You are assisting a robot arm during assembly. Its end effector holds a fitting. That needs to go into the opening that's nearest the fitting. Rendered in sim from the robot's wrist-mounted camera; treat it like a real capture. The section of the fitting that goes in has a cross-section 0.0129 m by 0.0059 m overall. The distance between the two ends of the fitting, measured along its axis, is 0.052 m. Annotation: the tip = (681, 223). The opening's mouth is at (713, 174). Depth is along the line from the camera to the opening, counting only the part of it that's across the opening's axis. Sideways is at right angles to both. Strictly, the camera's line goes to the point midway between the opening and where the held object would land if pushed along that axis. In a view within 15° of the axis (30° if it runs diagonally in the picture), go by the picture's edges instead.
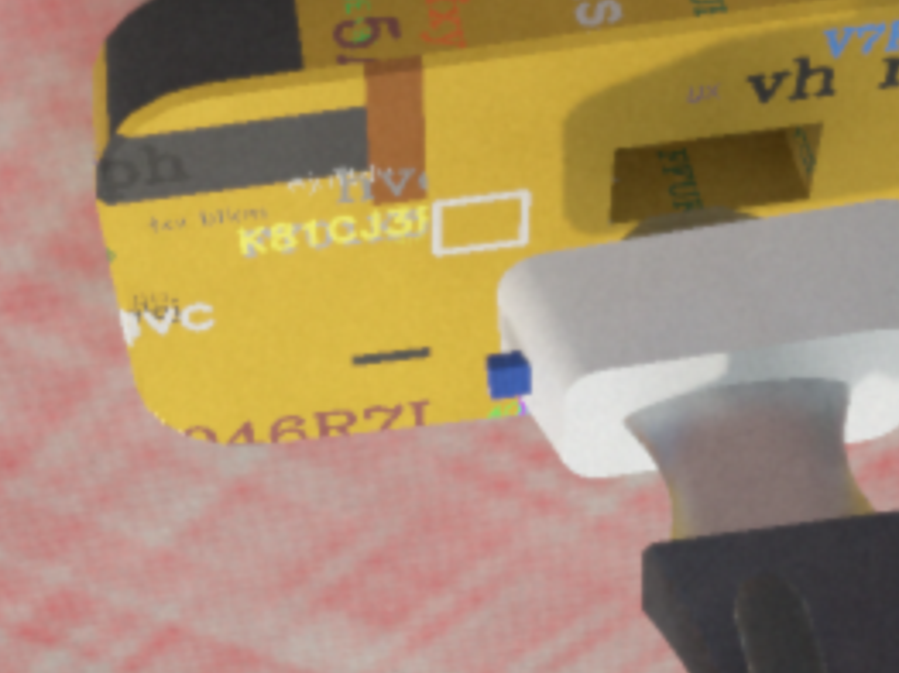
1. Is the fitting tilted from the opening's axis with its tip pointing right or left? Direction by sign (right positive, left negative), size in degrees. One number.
0.0
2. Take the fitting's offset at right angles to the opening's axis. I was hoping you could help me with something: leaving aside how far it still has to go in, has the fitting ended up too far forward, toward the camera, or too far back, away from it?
back
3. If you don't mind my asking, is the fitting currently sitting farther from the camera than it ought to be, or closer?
farther
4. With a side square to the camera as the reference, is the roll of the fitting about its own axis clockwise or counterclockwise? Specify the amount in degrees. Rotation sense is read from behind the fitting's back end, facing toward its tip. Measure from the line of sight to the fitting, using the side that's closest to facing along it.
12.5° clockwise
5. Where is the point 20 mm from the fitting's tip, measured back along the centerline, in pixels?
(744, 432)
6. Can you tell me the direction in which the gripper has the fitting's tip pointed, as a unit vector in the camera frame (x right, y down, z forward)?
[-0.01, -0.79, 0.62]
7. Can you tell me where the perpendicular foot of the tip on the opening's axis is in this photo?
(721, 201)
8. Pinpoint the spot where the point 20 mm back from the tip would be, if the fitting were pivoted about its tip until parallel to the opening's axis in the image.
(744, 432)
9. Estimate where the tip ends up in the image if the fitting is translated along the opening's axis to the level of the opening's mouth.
(674, 196)
